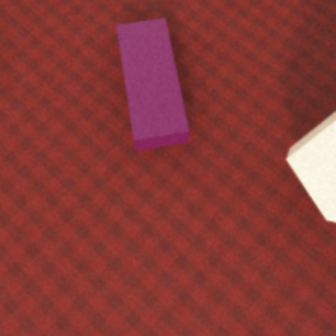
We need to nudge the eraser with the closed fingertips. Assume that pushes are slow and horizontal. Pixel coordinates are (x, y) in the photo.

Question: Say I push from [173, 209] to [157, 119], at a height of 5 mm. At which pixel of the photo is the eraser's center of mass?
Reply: [151, 81]

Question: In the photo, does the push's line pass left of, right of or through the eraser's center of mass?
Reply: Through it

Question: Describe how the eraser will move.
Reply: It slides along with almost no turn.
